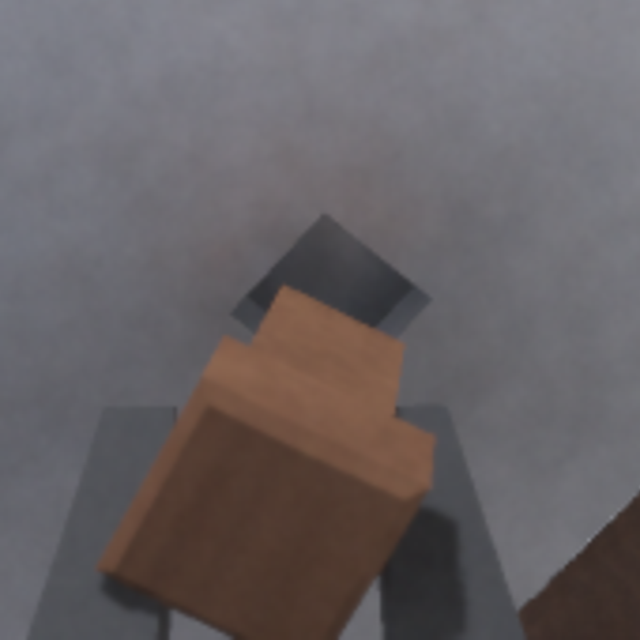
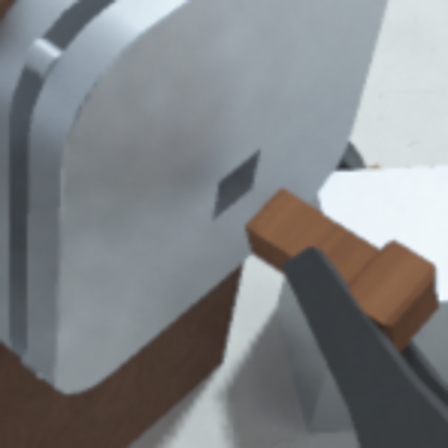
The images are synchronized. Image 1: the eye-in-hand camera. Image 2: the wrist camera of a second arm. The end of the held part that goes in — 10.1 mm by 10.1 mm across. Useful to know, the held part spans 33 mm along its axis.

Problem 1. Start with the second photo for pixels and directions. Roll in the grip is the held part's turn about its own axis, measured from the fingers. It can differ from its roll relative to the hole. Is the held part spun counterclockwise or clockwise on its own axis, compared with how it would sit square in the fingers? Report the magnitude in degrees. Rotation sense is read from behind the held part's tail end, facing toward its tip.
clockwise, 27 degrees

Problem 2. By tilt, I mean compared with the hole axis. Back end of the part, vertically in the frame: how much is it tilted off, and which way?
3°, up

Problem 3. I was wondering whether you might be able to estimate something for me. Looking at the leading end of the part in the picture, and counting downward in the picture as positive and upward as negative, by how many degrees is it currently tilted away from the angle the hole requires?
+3°

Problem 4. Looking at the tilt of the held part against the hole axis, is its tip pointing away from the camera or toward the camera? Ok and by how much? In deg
away, 5 degrees

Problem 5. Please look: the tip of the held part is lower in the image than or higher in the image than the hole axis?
lower

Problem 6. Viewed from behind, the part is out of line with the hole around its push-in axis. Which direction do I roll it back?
Clockwise

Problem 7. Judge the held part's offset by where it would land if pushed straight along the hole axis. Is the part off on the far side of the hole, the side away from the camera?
No

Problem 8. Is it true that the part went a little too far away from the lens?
No
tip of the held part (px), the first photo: [313, 369]
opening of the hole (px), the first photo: [331, 307]
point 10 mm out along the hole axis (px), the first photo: [331, 350]
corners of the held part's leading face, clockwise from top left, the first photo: [282, 284], [404, 343], [342, 453], [223, 394]
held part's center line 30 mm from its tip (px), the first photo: [262, 521]
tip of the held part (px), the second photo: [266, 220]
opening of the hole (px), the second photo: [236, 185]
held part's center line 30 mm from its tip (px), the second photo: [403, 309]
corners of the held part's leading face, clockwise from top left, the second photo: [281, 186], [287, 216], [251, 254], [244, 225]
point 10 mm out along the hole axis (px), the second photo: [278, 215]
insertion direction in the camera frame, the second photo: [-0.70, -0.57, 0.43]
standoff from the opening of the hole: 9.2 mm
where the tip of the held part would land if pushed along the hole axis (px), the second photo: [227, 192]
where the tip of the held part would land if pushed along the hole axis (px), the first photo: [313, 329]

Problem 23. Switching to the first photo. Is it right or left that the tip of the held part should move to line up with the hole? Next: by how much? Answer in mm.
right, 1.4 mm
